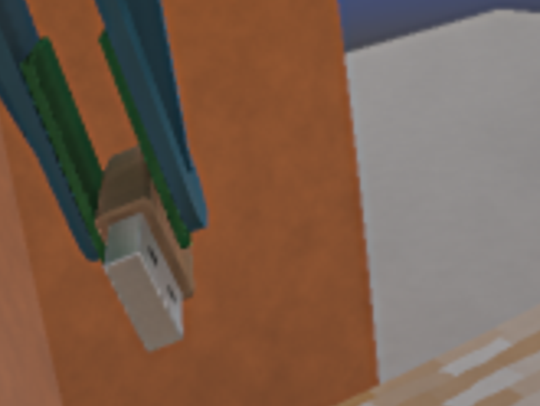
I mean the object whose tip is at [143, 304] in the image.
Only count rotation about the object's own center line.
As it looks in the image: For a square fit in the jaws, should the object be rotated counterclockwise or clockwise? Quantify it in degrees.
4° clockwise

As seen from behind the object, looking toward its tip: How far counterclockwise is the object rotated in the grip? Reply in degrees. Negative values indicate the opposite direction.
-4
